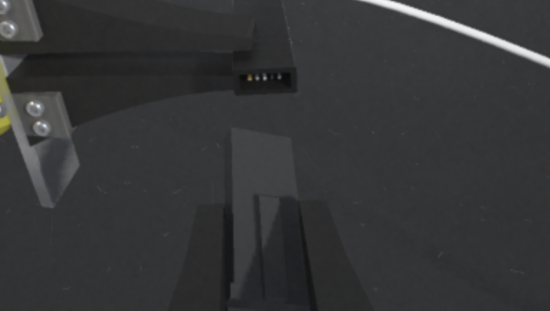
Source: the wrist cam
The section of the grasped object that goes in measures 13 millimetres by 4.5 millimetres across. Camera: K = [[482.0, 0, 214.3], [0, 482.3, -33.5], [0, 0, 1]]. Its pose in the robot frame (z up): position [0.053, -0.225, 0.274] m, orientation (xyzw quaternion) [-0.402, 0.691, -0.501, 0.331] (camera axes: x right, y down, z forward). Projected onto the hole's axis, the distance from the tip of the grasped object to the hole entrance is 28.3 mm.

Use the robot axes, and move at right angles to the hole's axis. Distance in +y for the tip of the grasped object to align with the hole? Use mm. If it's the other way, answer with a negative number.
-3.4
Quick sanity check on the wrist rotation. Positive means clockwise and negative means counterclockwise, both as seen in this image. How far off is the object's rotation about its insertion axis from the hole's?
23°
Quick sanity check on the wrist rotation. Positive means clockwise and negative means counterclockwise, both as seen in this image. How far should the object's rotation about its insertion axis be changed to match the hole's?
-23°
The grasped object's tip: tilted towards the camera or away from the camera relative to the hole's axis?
towards
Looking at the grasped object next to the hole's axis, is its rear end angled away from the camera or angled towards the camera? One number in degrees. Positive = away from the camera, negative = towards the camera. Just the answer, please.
17
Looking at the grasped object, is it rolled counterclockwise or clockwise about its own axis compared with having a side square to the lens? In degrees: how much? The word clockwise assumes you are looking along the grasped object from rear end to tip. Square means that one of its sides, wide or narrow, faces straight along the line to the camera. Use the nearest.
clockwise, 23°
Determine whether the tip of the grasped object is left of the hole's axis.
yes
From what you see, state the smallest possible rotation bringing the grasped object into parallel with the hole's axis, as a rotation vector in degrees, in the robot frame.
[9, 15, 0]
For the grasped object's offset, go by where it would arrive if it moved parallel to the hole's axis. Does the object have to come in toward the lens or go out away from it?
out
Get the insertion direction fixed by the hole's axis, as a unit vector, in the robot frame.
[0.86, -0.49, 0.14]
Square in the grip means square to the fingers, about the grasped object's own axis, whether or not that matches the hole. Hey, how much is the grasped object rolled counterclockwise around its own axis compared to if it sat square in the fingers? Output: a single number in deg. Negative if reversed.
-23
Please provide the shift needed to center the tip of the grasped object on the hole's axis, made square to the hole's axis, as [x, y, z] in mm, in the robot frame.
[-0.7, -3.4, -7.9]
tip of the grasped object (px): [257, 136]
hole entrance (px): [265, 81]
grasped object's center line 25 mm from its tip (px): [266, 274]
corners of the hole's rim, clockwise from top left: [238, 74], [290, 72], [291, 88], [239, 90]
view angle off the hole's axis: 38°
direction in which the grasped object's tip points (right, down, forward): [0.01, -0.66, 0.75]
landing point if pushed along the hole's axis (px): [251, 57]
